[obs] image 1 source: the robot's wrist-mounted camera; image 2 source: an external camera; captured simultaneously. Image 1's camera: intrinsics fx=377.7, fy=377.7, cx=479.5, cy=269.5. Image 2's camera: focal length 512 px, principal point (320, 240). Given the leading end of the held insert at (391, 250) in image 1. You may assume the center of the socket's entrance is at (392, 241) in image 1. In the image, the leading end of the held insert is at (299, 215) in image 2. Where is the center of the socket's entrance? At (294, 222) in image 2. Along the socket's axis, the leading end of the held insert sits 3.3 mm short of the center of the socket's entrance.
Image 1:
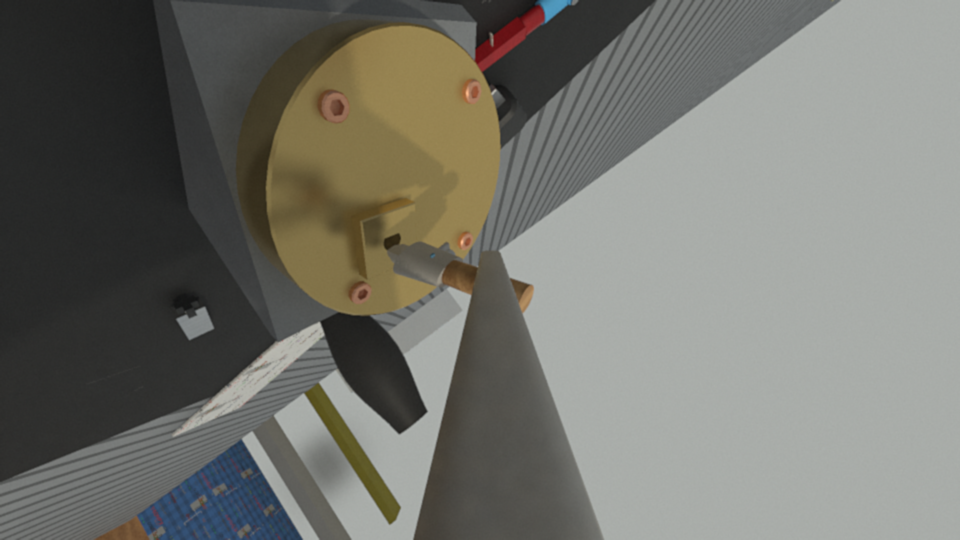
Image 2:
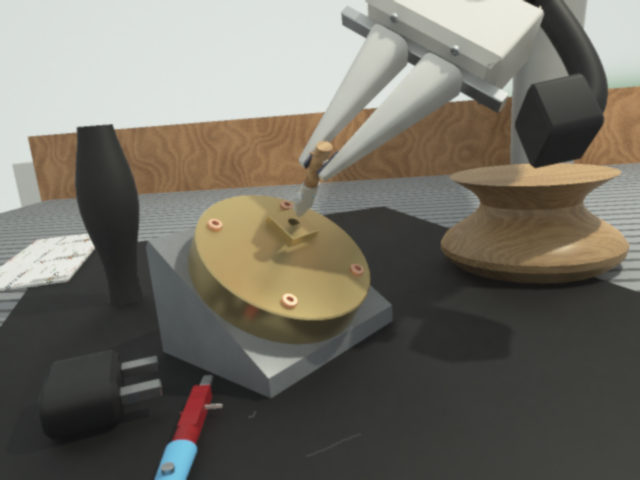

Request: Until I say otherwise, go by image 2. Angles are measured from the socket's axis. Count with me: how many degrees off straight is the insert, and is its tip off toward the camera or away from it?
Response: 8 degrees, away from the camera.

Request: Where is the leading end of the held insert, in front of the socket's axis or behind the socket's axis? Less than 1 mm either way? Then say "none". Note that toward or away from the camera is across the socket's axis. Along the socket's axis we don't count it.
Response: behind

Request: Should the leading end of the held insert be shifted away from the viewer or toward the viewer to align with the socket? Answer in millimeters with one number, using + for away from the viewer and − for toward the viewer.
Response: -2.8

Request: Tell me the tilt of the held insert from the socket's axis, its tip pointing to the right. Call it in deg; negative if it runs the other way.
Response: 2

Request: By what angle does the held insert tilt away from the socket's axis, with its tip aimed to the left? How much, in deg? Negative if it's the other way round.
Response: -2

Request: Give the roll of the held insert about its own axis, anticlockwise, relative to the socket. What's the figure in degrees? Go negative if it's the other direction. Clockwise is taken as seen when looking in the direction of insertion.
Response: 7

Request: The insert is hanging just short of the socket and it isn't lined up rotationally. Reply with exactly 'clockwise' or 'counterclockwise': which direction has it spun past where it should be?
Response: counterclockwise

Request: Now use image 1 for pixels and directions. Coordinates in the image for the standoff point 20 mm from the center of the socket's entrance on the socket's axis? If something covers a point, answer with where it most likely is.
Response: (440, 267)

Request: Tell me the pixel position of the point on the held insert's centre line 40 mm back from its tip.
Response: (517, 296)

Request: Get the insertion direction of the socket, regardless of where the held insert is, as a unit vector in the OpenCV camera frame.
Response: [-0.76, -0.39, 0.52]

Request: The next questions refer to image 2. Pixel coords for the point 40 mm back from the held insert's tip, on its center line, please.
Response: (323, 150)

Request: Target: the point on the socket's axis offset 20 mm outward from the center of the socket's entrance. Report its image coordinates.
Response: (307, 189)

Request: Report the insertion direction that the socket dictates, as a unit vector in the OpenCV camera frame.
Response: [-0.35, 0.75, 0.56]

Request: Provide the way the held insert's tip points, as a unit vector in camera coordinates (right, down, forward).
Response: [-0.28, 0.68, 0.68]

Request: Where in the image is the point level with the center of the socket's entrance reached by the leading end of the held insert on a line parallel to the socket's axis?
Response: (297, 220)

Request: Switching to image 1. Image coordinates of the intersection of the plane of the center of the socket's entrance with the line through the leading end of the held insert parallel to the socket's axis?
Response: (384, 246)
